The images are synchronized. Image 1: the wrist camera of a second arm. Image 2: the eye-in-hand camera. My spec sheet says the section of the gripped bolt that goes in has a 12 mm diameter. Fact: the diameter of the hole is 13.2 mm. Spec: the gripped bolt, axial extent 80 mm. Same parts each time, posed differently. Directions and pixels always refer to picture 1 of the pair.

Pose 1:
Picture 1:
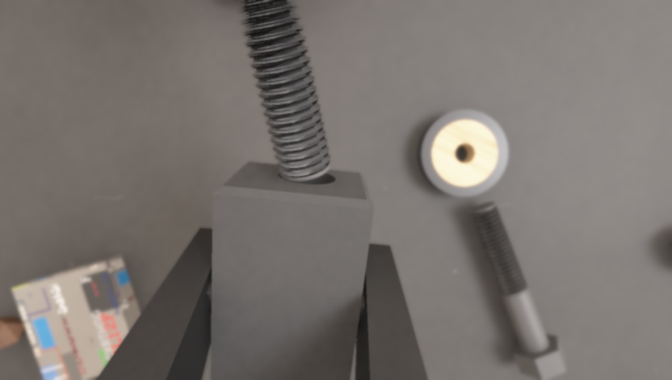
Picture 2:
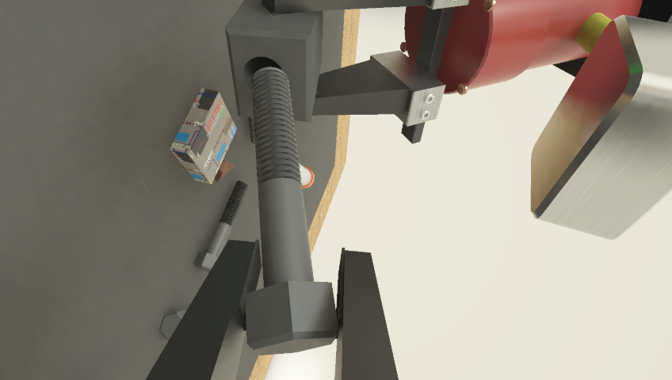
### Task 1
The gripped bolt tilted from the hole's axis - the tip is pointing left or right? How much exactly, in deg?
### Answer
Right, 16 deg
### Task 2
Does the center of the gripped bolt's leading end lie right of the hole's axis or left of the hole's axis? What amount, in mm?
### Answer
Left, 0.3 mm
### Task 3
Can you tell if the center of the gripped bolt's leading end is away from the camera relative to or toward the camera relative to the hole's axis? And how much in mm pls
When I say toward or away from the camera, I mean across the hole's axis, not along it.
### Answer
Toward, 2.3 mm

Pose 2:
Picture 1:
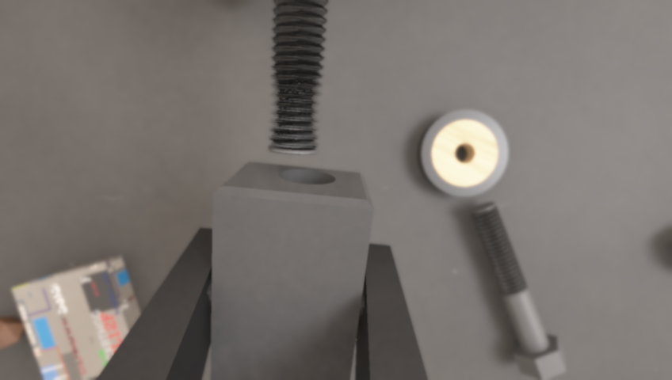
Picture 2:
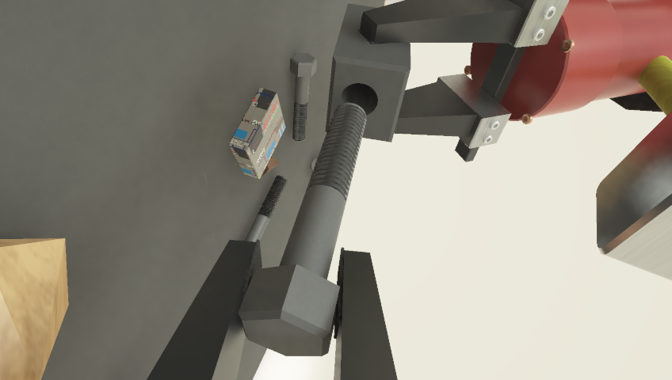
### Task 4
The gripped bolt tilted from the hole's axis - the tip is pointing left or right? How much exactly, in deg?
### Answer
Right, 1 deg
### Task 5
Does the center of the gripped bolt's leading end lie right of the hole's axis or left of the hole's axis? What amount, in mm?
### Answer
Left, 3.6 mm
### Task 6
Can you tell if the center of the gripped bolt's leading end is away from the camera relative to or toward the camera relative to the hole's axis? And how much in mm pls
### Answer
Away, 2.4 mm

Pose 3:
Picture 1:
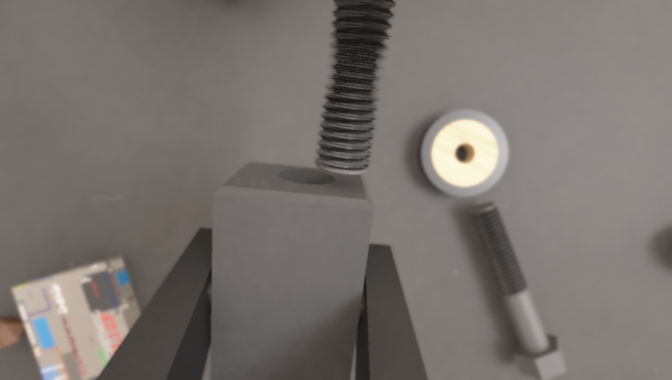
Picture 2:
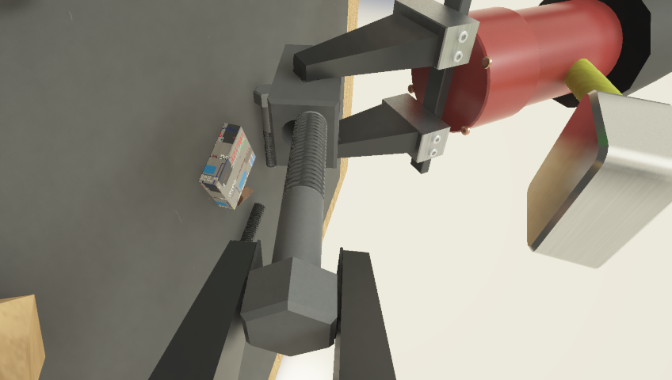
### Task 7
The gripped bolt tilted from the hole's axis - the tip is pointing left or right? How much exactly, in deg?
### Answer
Left, 2 deg
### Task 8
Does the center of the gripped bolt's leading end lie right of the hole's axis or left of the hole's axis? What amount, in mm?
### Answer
Right, 7.4 mm
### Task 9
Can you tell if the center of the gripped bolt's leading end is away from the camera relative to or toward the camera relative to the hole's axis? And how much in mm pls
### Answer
Toward, 5.4 mm

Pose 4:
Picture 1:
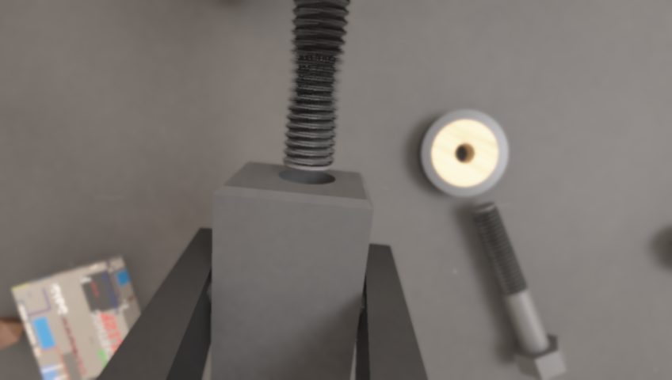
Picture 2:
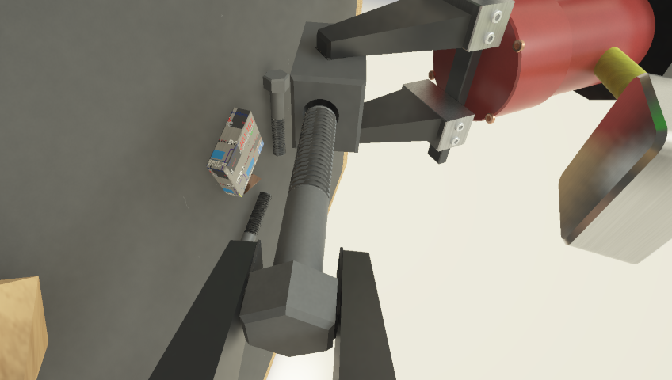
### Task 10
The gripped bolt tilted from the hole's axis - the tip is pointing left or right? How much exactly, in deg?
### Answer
0 deg
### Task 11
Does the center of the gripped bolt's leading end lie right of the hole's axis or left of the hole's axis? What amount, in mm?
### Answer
0.0 mm
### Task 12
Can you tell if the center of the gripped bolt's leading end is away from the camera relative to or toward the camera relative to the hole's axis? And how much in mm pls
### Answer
0.0 mm

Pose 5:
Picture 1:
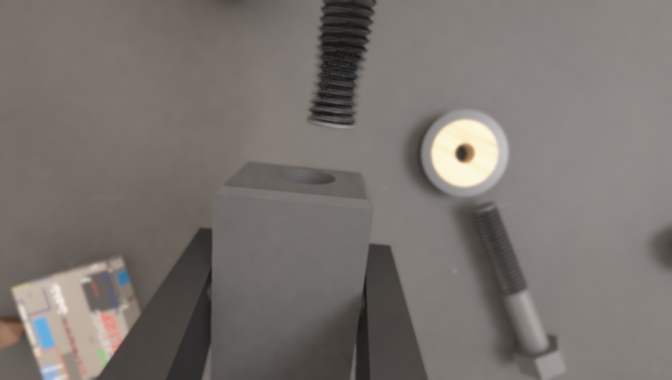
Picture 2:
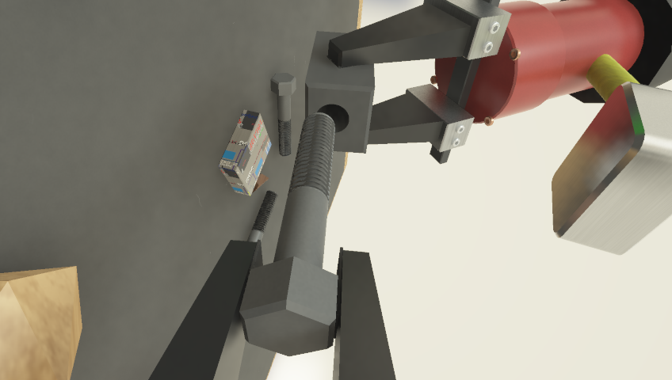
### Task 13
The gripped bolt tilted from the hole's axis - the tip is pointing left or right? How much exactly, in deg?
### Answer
Left, 3 deg
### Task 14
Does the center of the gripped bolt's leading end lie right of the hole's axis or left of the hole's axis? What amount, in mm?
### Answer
Right, 4.4 mm
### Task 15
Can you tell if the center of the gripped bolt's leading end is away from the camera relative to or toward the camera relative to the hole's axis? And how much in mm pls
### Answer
Away, 4.2 mm

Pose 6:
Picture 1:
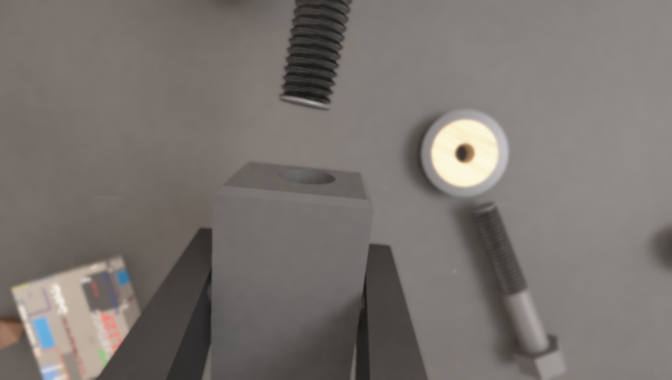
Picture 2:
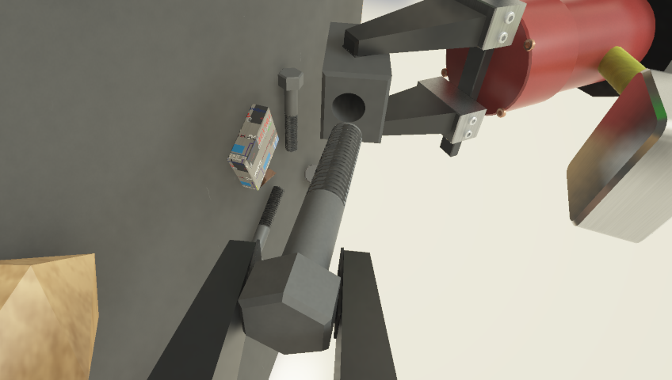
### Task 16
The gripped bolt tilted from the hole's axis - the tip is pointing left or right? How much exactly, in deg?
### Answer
Left, 6 deg
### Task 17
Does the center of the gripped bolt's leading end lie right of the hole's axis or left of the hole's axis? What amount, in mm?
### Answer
Left, 1.9 mm
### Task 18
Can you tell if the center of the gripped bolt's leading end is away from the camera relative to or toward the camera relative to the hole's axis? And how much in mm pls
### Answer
Away, 0.2 mm
